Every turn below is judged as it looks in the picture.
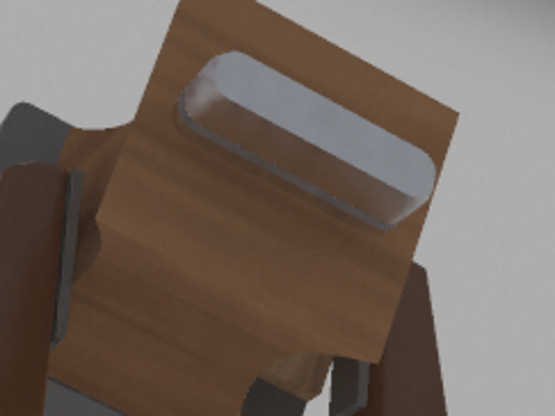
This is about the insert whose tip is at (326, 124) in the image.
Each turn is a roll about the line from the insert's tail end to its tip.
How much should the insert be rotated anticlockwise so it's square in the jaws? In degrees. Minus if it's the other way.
14
